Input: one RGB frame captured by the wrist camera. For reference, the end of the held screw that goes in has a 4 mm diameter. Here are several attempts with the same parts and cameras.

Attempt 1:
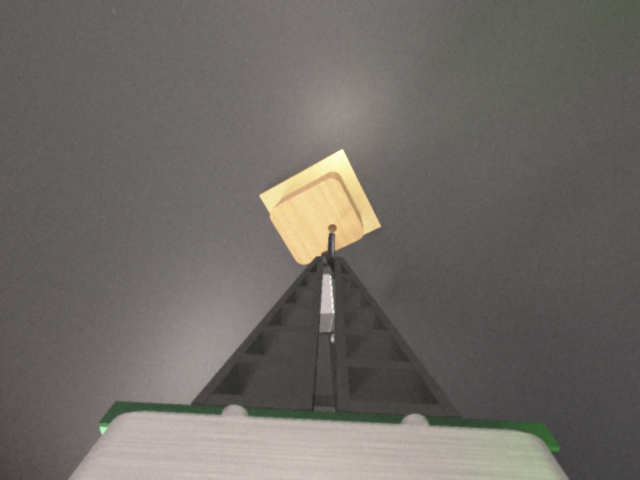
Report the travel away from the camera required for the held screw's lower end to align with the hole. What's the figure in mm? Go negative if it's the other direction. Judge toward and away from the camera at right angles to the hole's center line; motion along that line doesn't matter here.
-1.3
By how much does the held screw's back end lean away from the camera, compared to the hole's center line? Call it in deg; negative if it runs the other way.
+11
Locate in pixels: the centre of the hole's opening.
(332, 228)
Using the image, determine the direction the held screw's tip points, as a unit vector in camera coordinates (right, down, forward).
[0.06, -0.53, 0.85]
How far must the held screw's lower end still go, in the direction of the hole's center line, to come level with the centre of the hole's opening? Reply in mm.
7.3 mm

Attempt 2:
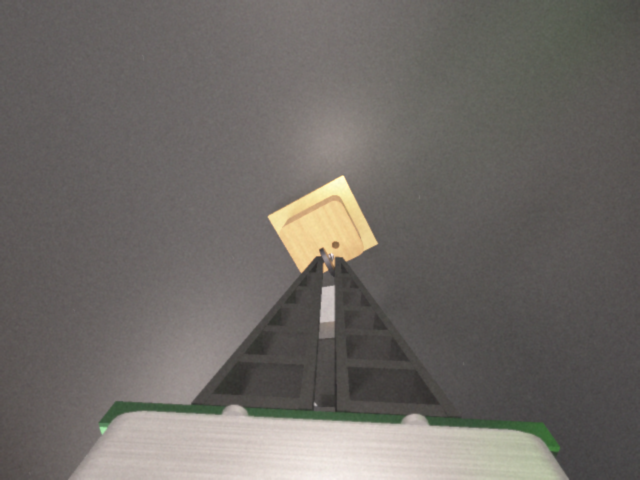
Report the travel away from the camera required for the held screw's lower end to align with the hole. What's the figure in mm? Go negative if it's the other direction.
+0.7
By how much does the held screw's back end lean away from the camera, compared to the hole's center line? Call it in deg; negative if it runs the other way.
-14
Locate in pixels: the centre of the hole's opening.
(335, 245)
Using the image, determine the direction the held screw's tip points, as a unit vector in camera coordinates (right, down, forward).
[0.08, -0.04, 1.00]
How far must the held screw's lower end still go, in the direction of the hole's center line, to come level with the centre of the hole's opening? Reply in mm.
24.5 mm

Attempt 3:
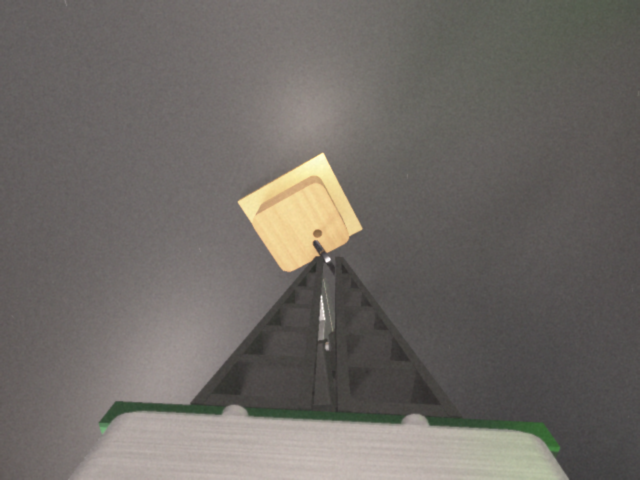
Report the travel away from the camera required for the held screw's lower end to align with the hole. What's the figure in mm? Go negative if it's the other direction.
-3.9
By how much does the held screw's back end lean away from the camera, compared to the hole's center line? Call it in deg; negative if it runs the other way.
+2
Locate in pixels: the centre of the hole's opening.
(317, 233)
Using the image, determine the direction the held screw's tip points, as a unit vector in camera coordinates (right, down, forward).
[-0.25, -0.35, 0.90]
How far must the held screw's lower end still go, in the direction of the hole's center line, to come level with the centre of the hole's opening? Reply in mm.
4.1 mm

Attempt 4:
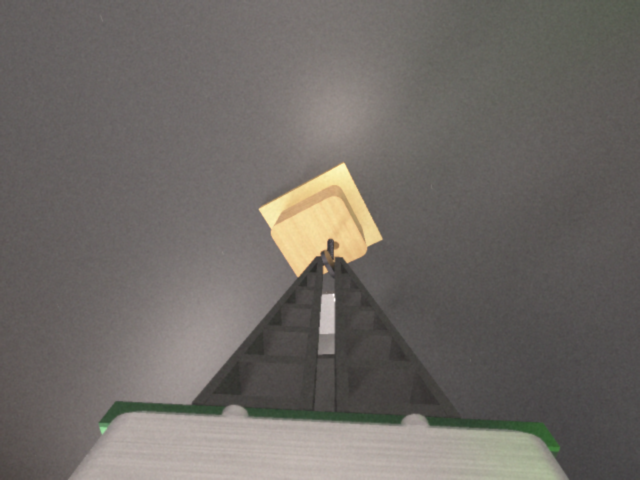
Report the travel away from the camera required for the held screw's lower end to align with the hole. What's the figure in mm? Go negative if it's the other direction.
+3.0
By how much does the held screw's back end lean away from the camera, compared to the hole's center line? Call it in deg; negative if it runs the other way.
0
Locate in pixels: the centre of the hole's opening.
(334, 245)
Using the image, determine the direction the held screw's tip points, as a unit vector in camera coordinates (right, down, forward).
[0.05, -0.38, 0.92]
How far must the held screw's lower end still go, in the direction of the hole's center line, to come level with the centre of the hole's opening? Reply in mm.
0.8 mm

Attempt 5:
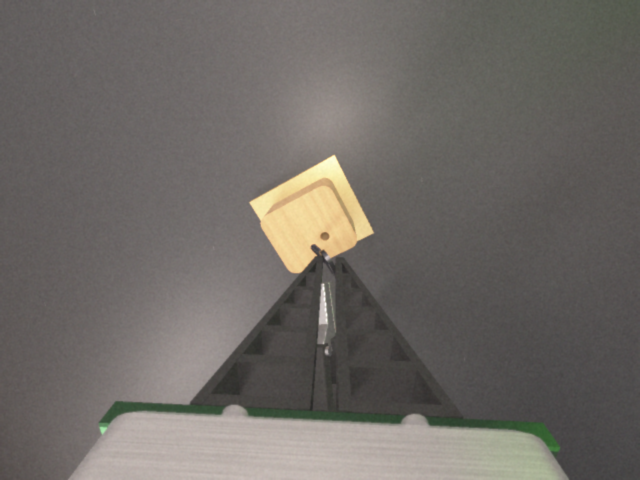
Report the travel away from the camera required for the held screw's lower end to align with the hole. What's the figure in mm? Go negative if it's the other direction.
-6.0
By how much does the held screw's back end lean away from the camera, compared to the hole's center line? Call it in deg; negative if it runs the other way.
-7
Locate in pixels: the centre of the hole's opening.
(324, 236)
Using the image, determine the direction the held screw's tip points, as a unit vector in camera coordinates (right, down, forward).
[-0.29, -0.26, 0.92]
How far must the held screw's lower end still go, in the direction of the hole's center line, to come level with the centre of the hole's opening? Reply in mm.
3.2 mm

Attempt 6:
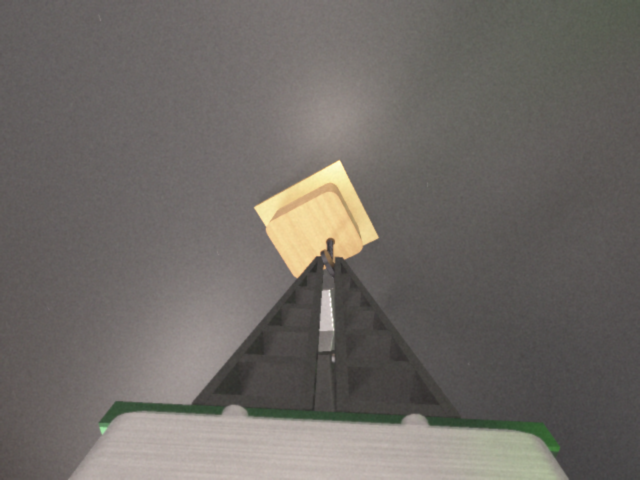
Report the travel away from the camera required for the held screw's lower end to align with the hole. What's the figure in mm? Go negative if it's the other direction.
-0.4
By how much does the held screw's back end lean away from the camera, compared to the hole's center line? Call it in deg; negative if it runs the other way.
0
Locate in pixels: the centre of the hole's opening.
(330, 242)
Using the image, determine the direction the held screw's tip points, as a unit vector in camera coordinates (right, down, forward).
[0.04, -0.35, 0.94]
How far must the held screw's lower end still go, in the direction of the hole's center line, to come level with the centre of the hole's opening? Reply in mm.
0.2 mm

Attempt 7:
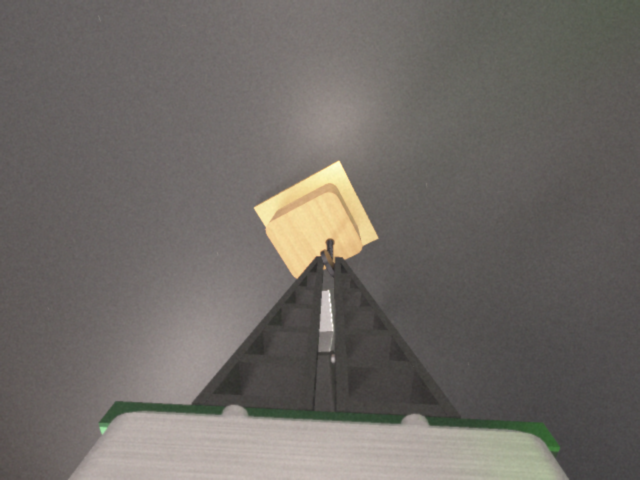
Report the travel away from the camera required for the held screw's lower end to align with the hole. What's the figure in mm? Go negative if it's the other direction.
0.0
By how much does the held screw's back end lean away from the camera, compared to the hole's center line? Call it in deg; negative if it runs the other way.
0
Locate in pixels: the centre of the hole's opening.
(330, 242)
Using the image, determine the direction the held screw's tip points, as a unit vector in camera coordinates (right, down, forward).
[0.04, -0.35, 0.94]
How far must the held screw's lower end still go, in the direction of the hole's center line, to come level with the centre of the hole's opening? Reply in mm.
0.1 mm

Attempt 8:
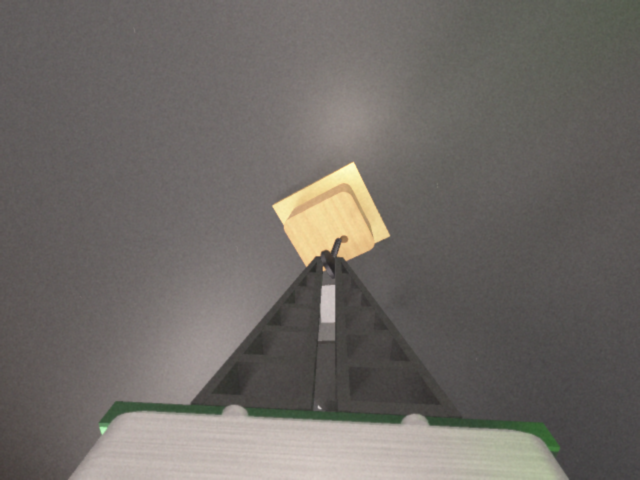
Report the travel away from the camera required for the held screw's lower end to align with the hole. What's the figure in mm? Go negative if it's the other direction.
+3.5
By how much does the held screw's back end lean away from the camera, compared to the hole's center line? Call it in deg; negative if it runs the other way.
+3
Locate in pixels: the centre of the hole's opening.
(344, 239)
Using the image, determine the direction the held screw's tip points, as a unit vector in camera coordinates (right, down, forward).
[0.20, -0.40, 0.90]
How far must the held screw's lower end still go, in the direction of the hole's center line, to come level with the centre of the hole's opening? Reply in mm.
11.6 mm
